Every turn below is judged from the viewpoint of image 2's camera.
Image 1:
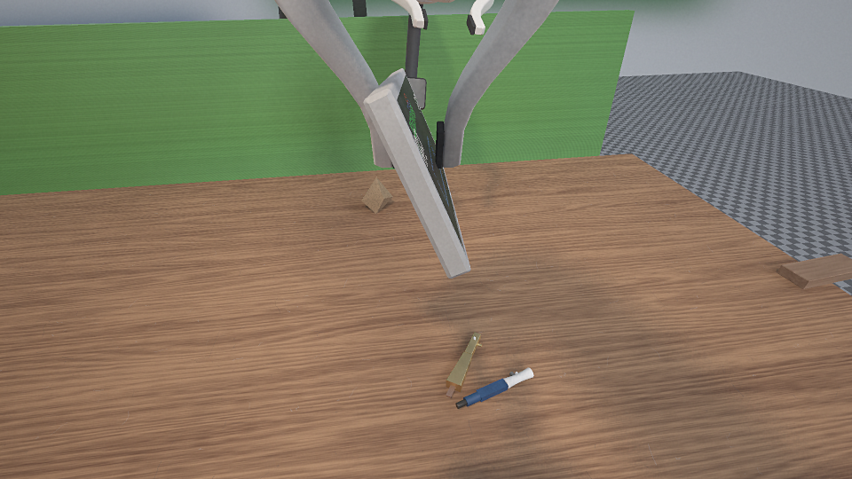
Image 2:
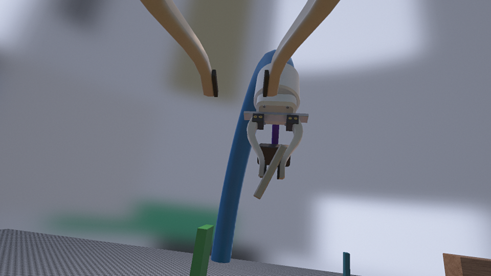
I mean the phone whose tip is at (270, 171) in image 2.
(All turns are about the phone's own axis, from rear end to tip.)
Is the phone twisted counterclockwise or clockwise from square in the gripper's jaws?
clockwise

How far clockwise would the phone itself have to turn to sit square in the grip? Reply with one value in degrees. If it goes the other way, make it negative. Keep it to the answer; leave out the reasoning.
-24
